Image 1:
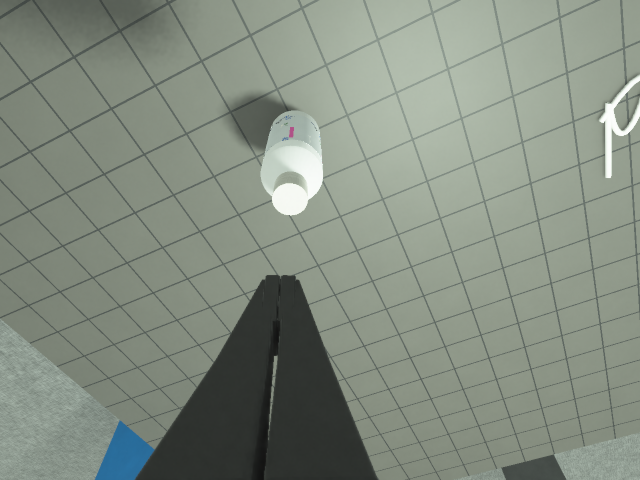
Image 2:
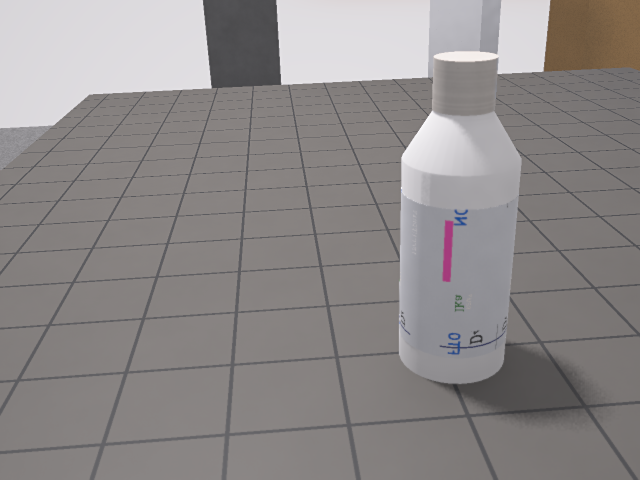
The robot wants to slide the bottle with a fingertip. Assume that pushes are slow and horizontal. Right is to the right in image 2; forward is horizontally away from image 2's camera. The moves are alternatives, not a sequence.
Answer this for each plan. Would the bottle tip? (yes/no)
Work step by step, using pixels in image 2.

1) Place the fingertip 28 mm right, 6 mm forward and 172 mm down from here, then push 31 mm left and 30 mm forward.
Center of mass: (456, 242)
Path: (505, 98) to (420, 86)
The push is 141 mm up, and the edge of the base is 27 mm past the center of mass.
Tipping takes table friction over about 0.2, and most tables have more.
Answer: yes

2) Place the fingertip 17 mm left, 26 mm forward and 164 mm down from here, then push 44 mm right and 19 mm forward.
Center of mass: (456, 242)
Path: (393, 72) to (485, 62)
The push is 149 mm up, and the edge of the base is 27 mm past the center of mass.
Tipping takes table friction over about 0.2, and most tables have more.
Answer: yes
